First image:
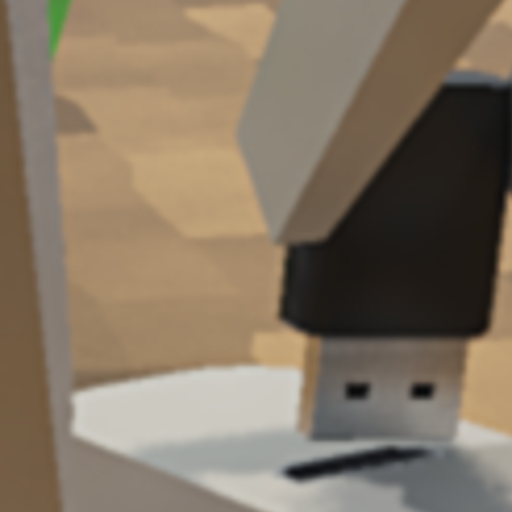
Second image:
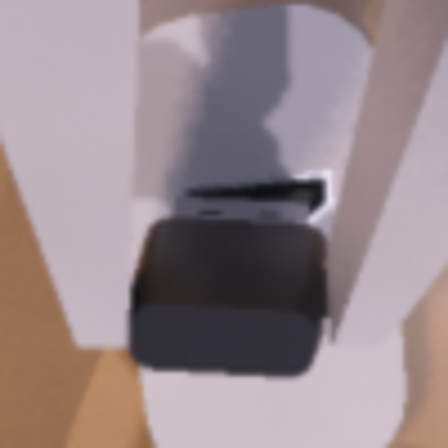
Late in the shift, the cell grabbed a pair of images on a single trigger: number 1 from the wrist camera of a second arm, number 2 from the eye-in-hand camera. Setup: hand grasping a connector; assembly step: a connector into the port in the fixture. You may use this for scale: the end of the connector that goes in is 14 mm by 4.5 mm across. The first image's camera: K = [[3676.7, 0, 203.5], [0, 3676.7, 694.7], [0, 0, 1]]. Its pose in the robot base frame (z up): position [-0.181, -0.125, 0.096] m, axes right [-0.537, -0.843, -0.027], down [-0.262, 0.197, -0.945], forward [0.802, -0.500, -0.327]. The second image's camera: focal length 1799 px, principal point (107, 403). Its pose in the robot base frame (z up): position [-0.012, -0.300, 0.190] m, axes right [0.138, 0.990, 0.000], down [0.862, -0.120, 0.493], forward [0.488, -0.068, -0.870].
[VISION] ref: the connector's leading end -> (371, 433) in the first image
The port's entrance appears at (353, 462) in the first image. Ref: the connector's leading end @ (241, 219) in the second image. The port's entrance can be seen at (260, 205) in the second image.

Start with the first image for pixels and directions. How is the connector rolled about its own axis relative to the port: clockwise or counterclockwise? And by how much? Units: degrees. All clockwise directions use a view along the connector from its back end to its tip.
Clockwise, 8°

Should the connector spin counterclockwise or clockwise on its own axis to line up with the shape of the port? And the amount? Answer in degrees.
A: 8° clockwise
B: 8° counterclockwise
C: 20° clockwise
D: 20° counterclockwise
B

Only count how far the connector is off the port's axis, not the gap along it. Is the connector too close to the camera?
No.

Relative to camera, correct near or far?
Near

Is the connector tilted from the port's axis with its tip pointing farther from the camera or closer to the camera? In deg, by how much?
Closer, 1°

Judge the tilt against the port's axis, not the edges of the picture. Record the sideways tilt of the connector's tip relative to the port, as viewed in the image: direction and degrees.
Left, 7°

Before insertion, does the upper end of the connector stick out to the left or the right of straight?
right

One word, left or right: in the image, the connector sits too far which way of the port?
right

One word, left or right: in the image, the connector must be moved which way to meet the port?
left
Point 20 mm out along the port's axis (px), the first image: (350, 228)
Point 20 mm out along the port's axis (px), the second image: (275, 286)
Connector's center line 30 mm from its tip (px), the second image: (221, 339)
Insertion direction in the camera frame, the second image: [0.00, -0.49, 0.87]
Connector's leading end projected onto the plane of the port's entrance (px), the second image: (240, 211)
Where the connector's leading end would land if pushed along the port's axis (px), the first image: (372, 456)
